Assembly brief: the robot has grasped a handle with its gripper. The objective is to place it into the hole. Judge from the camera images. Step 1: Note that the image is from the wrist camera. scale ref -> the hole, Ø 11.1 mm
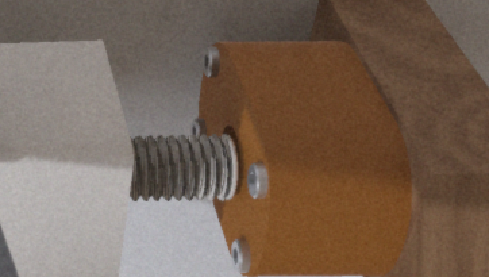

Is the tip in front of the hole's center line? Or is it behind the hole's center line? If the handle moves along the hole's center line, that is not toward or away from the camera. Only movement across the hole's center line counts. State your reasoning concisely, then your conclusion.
Tip at [229, 166], hole at [229, 161]
Gap along the axis ≈ 1.1 mm
Pushed straight in, it lands at [236, 166]
Its miss has a component of 7.0 px toward the viewer
Scale that way ≈ 1.88 px/mm
Offset = 7.0 / 1.88 = 3.7 mm
So: in front
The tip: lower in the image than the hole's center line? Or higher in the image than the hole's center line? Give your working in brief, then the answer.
Tip at [229, 166], hole at [229, 161]
Gap along the axis ≈ 1.1 mm
Pushed straight in, it lands at [236, 166]
Its miss has a component of 5.8 px toward the bottom of the picture
Scale that way ≈ 6.69 px/mm
Offset = 5.8 / 6.69 = 0.9 mm
So: lower
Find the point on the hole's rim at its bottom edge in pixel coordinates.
[230, 197]
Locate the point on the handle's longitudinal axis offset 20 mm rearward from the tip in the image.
[94, 169]
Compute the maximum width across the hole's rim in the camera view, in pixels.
73
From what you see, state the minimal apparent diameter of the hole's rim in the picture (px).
20
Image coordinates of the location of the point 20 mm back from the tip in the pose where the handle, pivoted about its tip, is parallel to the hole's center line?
[94, 167]
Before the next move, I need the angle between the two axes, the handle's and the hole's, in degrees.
1
